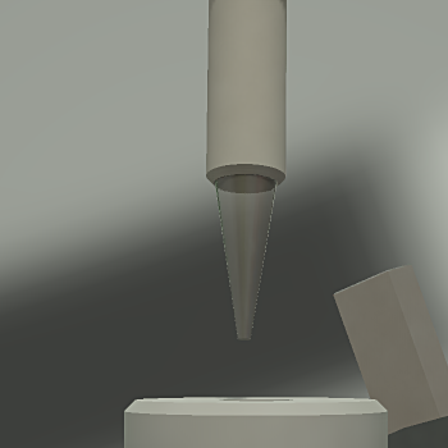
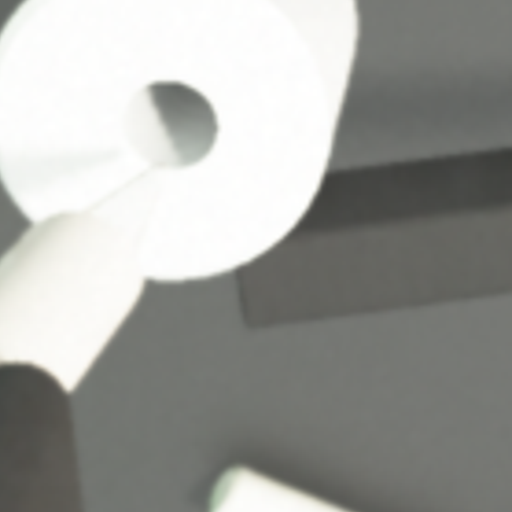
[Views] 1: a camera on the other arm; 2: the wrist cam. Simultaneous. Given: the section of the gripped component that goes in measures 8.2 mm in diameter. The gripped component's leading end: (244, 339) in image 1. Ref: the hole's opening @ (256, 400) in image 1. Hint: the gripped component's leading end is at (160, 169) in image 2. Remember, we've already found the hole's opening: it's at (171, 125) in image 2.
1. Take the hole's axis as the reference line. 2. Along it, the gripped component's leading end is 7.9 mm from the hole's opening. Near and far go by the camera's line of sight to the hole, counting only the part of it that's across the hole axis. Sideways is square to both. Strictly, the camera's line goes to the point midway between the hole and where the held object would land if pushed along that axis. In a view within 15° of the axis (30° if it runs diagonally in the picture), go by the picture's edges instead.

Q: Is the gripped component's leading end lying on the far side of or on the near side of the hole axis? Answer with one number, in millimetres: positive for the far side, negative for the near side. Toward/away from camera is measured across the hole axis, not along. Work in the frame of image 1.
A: -0.1

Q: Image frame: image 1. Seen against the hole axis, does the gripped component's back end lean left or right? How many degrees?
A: right, 0.6°

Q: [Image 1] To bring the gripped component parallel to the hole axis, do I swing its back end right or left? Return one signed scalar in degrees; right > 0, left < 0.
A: -0.6
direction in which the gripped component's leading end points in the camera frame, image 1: [-0.01, 0.99, -0.12]
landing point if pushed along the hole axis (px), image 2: (175, 139)
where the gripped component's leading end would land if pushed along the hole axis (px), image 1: (244, 400)
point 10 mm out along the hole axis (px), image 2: (152, 162)
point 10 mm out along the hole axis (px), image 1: (256, 323)

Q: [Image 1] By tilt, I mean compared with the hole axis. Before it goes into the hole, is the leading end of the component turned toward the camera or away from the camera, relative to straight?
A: toward
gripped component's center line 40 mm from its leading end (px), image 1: (247, 46)

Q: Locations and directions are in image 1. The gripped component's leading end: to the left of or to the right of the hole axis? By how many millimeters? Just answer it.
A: left, 1.6 mm
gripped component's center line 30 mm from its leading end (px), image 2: (46, 309)
